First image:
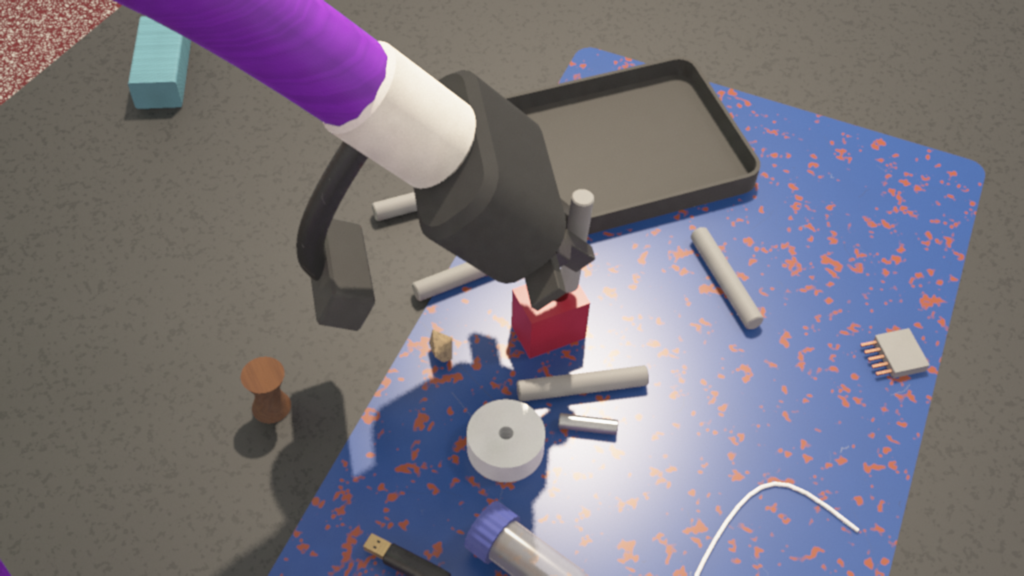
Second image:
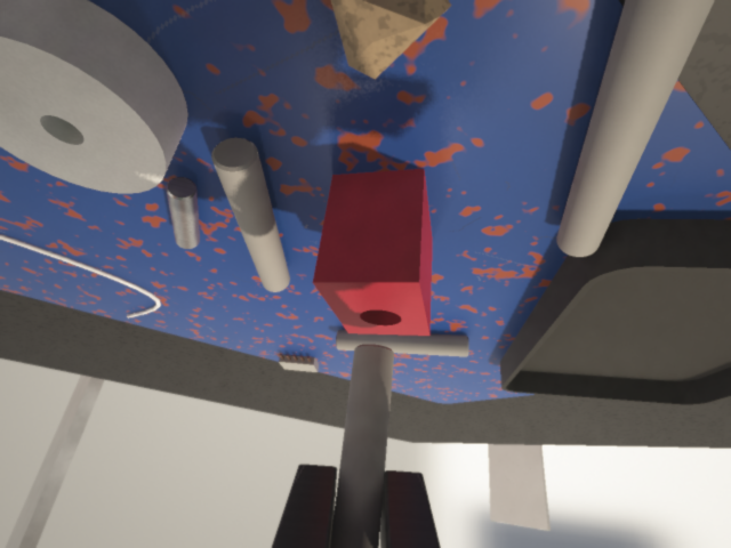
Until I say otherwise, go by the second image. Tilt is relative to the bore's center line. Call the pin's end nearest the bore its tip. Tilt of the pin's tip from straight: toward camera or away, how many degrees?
Toward, 2°

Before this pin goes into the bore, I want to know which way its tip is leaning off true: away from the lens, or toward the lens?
Toward the lens

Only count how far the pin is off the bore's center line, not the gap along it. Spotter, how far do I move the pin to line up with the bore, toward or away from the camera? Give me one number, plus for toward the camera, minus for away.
+5.2 mm

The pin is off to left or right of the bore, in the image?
Left
